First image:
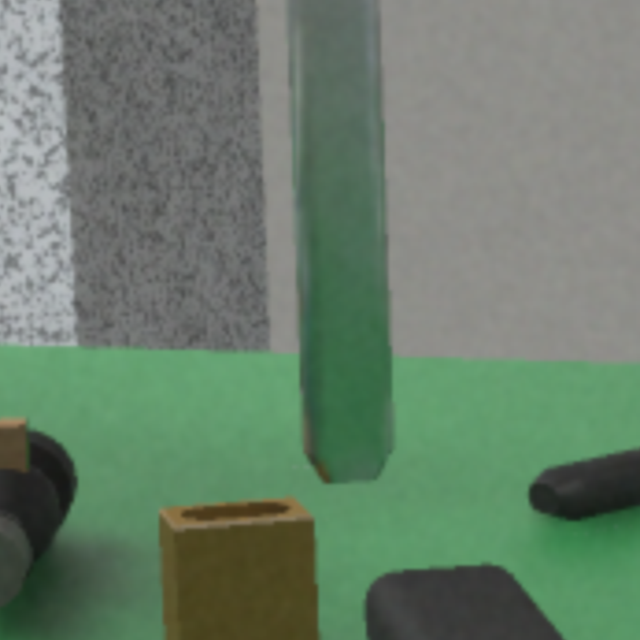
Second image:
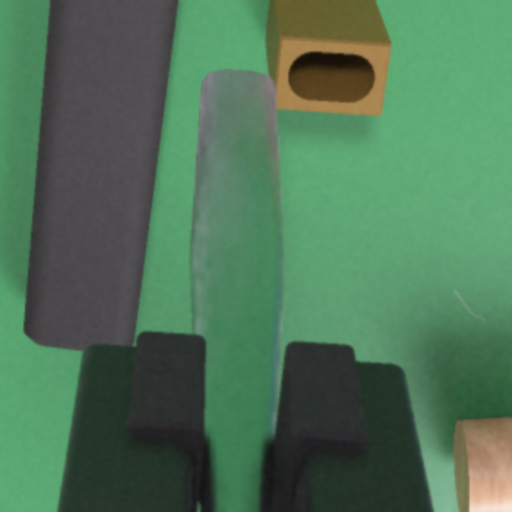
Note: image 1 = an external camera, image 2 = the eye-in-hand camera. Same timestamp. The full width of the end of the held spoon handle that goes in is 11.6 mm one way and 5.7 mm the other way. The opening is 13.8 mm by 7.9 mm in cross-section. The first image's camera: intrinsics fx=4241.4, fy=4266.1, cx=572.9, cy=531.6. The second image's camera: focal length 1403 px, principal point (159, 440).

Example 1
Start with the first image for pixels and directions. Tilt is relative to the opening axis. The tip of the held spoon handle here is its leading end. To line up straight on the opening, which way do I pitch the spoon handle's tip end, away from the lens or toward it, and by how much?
Away from the lens, 3°
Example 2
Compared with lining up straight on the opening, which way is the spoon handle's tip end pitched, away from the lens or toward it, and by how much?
Toward the lens, 3°
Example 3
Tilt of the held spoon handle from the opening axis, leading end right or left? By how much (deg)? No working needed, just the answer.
0°
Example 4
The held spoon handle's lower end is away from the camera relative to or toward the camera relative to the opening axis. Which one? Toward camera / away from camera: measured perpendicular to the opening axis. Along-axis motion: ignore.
Away
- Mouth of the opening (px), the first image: (235, 511)
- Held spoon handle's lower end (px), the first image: (349, 480)
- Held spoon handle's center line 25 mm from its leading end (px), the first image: (342, 280)
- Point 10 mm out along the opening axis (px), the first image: (232, 431)
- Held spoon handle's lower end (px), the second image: (238, 80)
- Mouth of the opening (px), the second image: (331, 77)
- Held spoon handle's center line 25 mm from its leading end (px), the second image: (238, 143)
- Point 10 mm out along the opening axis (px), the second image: (336, 97)
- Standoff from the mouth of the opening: 2.6 mm
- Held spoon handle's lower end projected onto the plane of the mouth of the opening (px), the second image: (238, 75)
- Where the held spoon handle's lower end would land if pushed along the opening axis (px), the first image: (350, 500)
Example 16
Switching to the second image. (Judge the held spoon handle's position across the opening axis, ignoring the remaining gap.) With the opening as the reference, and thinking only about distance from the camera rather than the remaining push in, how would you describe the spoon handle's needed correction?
Further from the camera
